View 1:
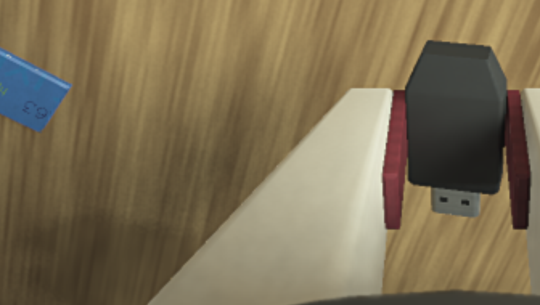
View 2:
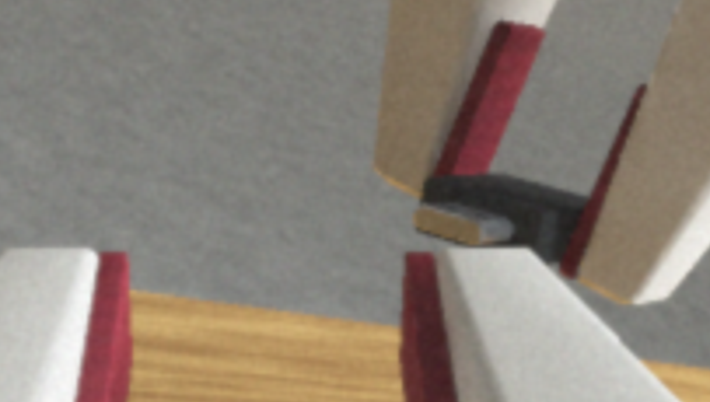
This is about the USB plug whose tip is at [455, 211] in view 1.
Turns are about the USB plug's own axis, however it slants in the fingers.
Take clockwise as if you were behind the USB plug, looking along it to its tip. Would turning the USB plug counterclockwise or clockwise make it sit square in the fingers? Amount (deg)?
10° counterclockwise
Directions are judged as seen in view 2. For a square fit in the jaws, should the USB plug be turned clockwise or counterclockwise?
Clockwise
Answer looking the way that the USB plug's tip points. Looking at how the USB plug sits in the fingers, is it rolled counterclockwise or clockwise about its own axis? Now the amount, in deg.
10° clockwise
